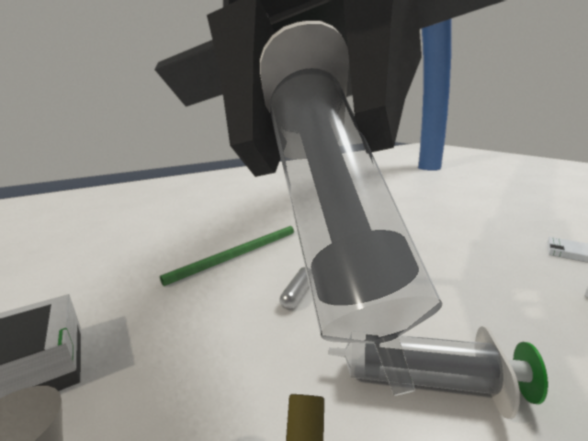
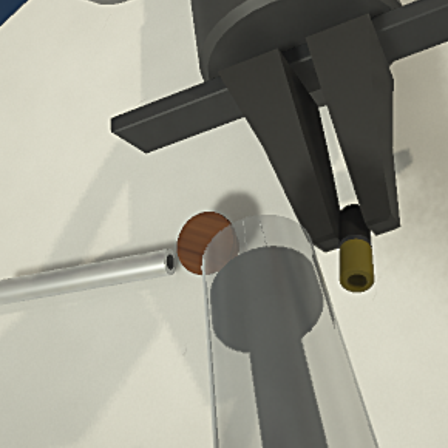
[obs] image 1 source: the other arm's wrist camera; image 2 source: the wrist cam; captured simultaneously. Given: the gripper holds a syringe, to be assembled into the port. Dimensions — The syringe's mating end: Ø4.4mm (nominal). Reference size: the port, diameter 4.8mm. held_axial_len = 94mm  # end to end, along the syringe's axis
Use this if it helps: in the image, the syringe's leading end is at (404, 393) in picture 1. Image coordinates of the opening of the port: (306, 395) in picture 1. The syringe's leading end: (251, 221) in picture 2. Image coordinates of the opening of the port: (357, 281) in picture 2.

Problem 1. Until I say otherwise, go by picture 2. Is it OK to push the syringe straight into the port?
Not yet. Swing the syringe's rear end 15 deg left and 2 deg away from the camera, pivoting on its tip. Shift the syringe 25 mm right and 17 mm away from the camera. Then push it straight in.
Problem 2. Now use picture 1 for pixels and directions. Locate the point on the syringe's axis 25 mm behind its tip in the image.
(358, 256)
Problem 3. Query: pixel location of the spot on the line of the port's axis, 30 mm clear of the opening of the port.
(312, 272)
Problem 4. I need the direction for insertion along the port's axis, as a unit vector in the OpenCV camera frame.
[-0.07, 0.86, -0.51]
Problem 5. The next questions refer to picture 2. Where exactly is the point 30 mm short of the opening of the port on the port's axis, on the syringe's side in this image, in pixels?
(362, 410)
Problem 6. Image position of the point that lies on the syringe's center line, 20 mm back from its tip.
(265, 292)
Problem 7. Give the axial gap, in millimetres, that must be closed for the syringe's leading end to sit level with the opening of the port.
1 mm
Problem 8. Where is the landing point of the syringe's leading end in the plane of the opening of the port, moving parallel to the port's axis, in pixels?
(251, 219)
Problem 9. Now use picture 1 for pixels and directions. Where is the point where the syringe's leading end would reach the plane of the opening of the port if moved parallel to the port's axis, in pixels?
(404, 397)
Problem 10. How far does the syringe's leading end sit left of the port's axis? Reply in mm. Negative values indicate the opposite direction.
-18
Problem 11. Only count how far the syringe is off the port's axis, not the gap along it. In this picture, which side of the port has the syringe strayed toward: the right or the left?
It has strayed toward the right.
